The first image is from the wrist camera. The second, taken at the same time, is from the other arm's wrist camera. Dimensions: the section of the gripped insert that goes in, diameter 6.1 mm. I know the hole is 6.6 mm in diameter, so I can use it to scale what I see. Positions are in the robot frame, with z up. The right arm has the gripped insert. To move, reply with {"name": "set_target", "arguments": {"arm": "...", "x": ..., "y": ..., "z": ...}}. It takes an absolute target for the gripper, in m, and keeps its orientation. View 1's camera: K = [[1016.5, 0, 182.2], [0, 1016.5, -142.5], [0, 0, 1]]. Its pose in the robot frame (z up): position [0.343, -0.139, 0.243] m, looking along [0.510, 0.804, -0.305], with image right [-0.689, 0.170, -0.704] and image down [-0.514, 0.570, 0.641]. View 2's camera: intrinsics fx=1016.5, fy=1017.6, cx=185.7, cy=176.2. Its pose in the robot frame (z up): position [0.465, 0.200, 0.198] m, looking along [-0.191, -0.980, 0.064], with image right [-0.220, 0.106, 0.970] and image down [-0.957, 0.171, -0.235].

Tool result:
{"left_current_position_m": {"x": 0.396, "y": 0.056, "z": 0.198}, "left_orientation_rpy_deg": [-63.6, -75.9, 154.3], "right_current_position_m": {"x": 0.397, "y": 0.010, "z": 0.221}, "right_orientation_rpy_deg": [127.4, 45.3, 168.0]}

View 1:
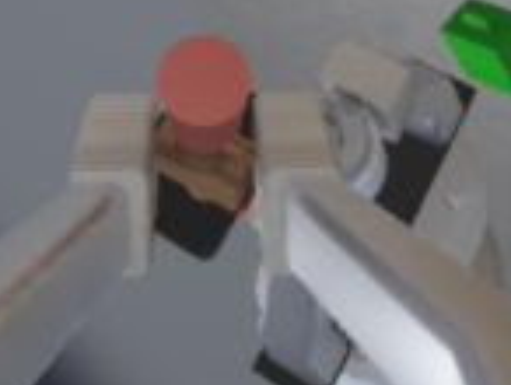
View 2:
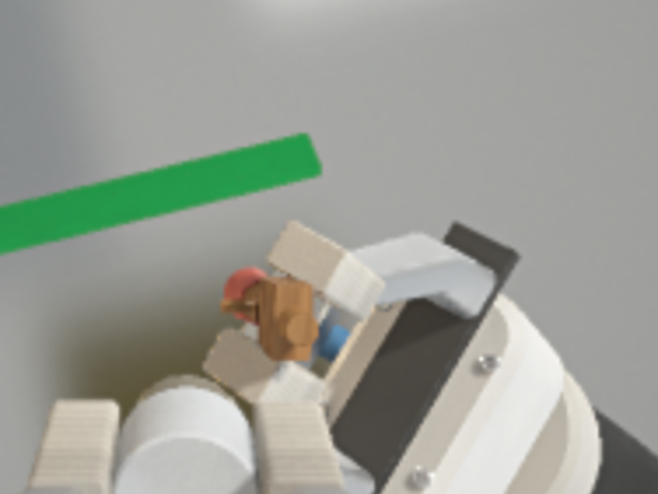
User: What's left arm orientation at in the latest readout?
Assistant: [-63.6, -75.9, 154.3]
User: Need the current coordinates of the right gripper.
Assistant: {"x": 0.397, "y": 0.010, "z": 0.221}
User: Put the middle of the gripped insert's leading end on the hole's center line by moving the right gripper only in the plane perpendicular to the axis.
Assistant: {"name": "set_target", "arguments": {"arm": "right", "x": 0.395, "y": 0.008, "z": 0.199}}
